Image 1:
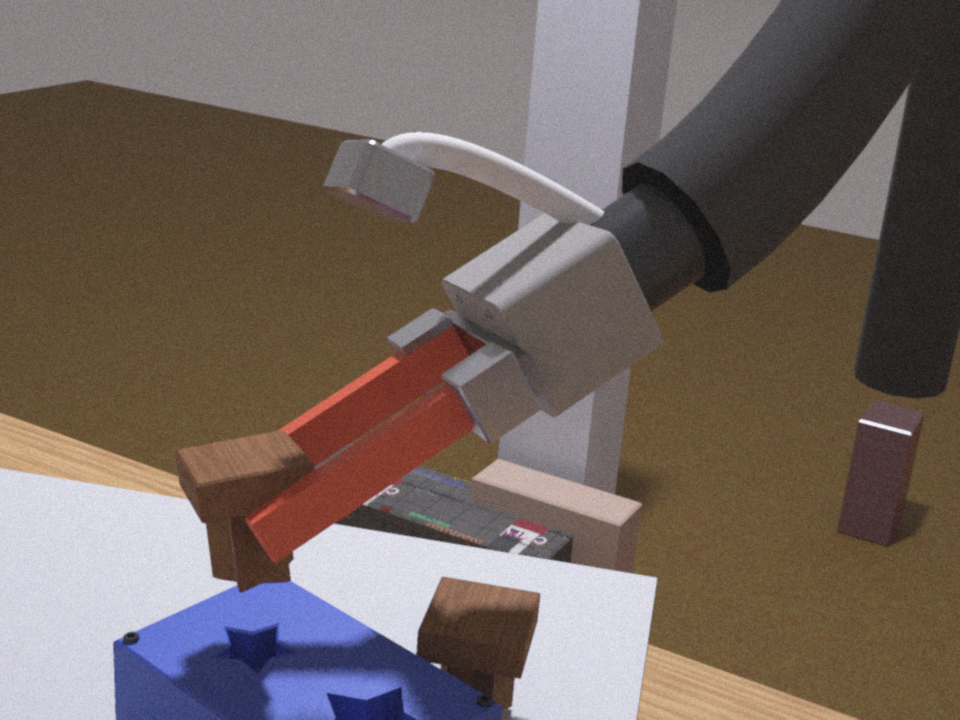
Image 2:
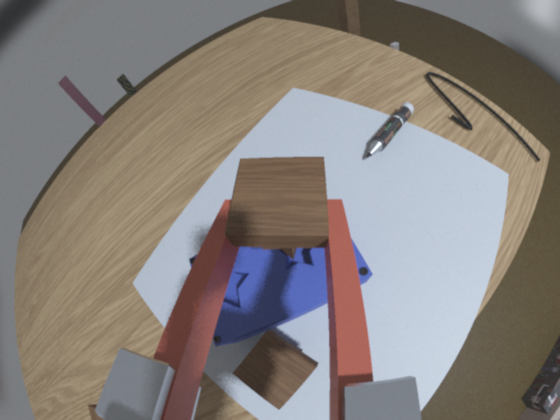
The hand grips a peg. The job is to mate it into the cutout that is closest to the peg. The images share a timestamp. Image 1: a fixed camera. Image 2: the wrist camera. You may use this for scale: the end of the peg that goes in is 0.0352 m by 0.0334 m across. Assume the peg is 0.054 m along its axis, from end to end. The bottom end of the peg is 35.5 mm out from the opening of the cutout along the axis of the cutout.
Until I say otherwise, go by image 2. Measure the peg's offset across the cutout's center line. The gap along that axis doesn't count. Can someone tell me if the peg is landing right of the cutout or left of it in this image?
It's landing left of it.

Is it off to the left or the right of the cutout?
left

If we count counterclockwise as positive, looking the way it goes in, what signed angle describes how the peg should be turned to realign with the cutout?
26.4°

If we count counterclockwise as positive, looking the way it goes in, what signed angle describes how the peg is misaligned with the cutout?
-26.4°

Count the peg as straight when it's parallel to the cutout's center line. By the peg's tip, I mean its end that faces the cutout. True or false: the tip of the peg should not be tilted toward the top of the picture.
False

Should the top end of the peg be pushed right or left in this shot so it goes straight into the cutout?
Left.

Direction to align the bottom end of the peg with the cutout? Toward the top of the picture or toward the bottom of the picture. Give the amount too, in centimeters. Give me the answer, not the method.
up, 0.1 cm
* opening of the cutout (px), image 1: (254, 646)
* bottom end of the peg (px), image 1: (257, 575)
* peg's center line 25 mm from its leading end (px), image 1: (250, 520)
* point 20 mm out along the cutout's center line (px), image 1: (254, 606)
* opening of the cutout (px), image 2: (296, 249)
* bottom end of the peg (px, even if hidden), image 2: (286, 236)
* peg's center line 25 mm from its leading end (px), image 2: (283, 218)
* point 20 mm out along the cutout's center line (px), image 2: (292, 242)
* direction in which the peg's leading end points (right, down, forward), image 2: [0.09, 0.52, 0.85]
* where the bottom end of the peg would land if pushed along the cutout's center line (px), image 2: (295, 250)
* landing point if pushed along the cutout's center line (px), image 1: (256, 647)

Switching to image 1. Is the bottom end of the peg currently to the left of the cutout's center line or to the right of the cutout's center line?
right

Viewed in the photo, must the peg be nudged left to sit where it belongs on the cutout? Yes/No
Yes

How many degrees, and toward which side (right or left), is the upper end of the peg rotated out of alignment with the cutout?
7.0° to the left

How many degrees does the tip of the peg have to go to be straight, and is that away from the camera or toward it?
7.0°, away from the camera
